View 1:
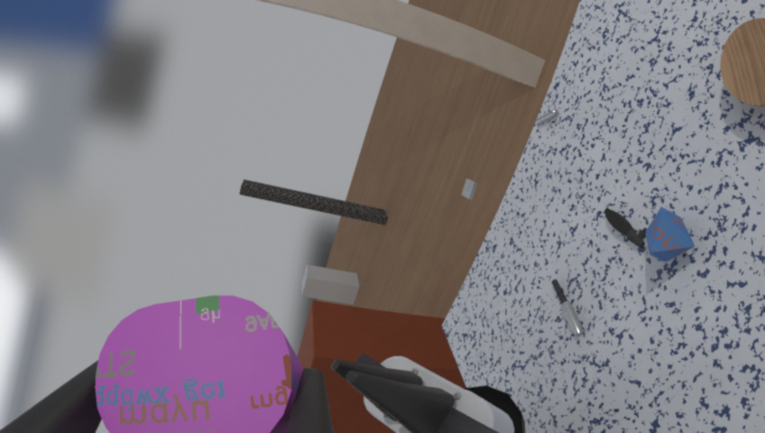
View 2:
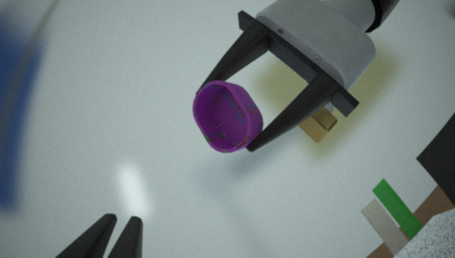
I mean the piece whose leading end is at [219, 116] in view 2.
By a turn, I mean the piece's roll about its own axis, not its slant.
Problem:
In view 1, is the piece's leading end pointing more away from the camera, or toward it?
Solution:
away

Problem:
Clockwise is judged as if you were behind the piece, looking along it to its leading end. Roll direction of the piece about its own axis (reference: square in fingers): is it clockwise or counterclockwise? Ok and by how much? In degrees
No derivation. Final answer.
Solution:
counterclockwise, 13 degrees

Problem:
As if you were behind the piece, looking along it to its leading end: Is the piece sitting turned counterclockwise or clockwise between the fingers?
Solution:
counterclockwise

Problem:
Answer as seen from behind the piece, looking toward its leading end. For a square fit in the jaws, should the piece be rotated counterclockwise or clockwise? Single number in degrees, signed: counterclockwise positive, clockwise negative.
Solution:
-13
